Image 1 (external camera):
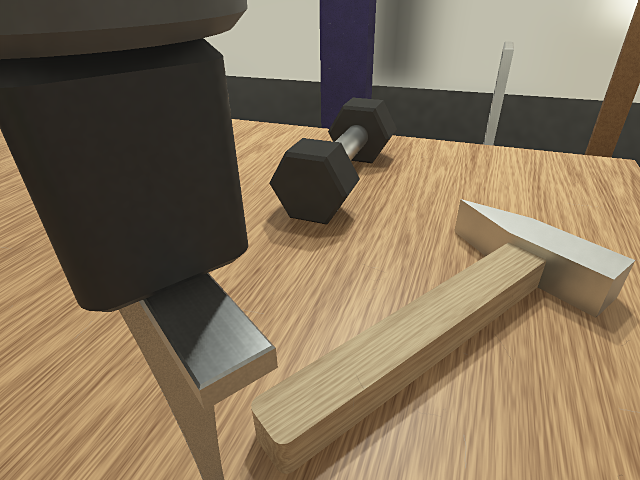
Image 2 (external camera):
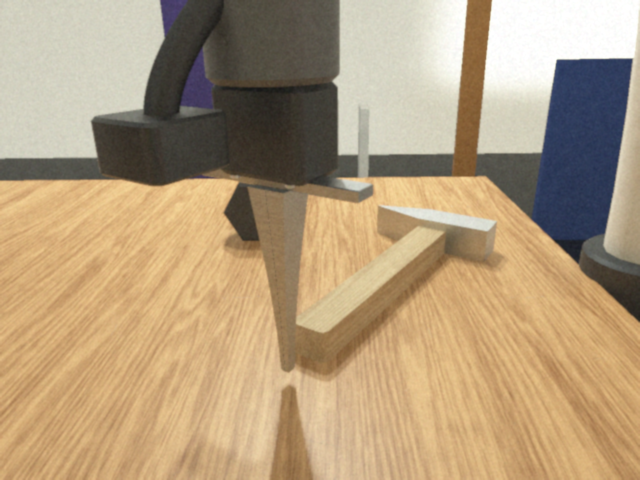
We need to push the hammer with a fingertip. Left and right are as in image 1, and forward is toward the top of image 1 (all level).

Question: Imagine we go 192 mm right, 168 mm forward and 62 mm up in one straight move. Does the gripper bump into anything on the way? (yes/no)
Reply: yes
